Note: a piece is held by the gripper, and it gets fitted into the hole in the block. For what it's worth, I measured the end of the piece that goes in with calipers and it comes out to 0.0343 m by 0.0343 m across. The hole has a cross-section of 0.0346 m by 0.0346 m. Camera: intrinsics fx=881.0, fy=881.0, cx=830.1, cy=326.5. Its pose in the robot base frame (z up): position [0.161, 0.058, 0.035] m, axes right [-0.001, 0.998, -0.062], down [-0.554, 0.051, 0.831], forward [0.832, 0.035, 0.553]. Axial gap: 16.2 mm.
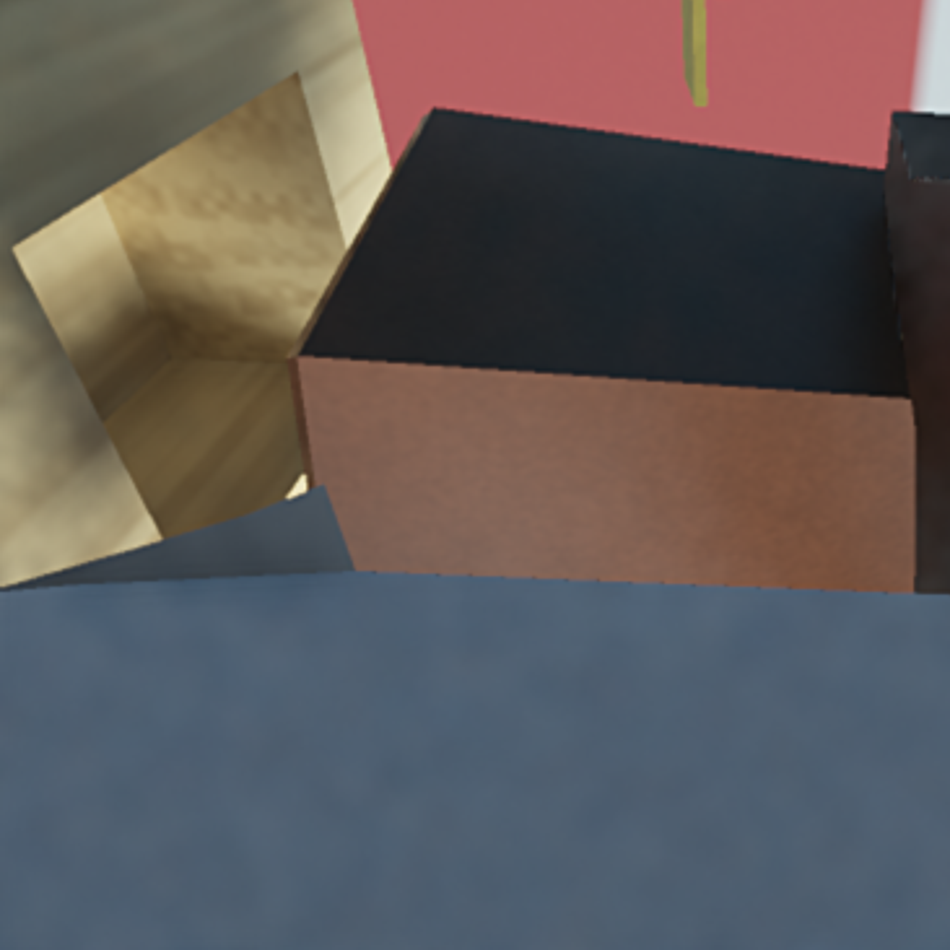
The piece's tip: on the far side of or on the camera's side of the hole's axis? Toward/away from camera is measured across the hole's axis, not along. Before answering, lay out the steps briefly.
Tip at [383, 398], hole at [252, 326]
Gap along the axis ≈ 16.2 mm
Pushed straight in, it lands at [169, 388]
Its miss has a component of 76.5 px towards the camera
Scale that way ≈ 8.01 px/mm
Offset = 76.5 / 8.01 = 9.6 mm
So: camera's side

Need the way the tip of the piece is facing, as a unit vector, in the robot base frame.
[-0.16, -0.98, -0.15]

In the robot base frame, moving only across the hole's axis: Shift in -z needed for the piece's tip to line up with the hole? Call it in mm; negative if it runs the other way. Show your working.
Move down in the image ≈ -5.3 mm, along [-0.61, 0.00, 0.79]
Move away from the camera ≈ 9.6 mm, along [0.79, 0.00, 0.61]
z: -5.3 × 0.79 + 9.6 × 0.61 = 1.7 mm
So: -1.7

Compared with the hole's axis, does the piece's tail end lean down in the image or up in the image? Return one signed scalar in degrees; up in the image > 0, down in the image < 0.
-1

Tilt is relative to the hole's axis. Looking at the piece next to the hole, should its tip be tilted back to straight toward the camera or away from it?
Its tip should be tilted back away from the camera.

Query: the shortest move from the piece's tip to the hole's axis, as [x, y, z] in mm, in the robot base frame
[10.8, 0.0, 1.6]

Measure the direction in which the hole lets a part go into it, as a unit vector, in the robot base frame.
[0.00, -1.00, 0.00]

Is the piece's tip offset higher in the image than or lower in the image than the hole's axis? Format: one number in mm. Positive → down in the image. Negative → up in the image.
5.3
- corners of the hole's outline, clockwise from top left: [12, 248], [297, 70], [379, 368], [201, 616]
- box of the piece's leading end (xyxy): [286, 118, 433, 715]
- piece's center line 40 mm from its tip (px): [874, 428]
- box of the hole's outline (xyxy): [12, 70, 379, 616]
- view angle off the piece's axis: 78°
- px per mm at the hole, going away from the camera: 7.0
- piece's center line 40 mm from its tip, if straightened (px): [897, 422]
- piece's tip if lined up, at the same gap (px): [439, 336]
